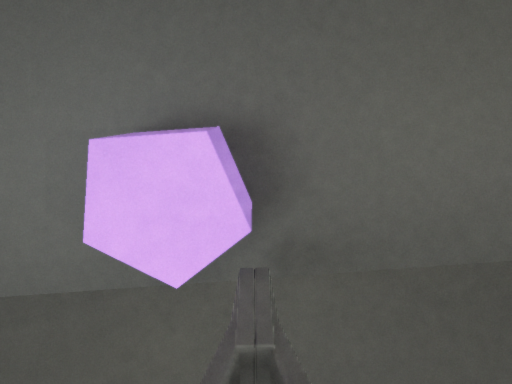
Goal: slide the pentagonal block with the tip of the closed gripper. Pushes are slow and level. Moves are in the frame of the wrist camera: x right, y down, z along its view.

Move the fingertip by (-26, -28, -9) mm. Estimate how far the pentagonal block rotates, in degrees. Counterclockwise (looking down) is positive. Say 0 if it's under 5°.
0

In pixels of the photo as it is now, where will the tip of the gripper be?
(198, 231)

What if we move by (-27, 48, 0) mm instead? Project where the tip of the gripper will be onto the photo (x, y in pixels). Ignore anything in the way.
(200, 381)
